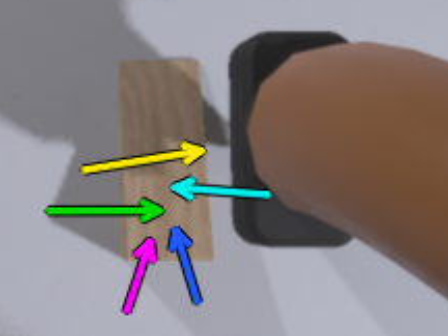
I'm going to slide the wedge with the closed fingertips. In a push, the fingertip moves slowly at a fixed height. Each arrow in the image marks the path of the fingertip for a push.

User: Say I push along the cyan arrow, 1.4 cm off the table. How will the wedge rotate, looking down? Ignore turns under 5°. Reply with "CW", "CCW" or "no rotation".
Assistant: no rotation
